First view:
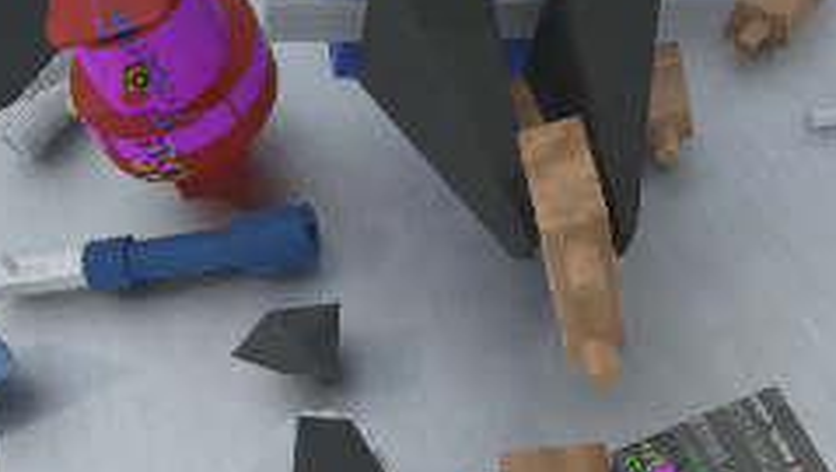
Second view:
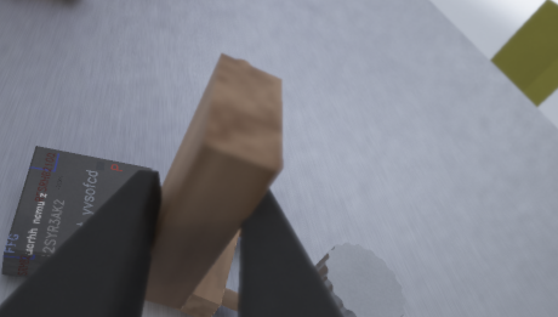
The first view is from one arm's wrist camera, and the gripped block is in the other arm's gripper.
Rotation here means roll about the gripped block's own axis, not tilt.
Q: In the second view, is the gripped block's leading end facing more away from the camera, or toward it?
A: Away
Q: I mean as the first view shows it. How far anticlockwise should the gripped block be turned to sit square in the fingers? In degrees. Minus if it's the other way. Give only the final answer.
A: -22
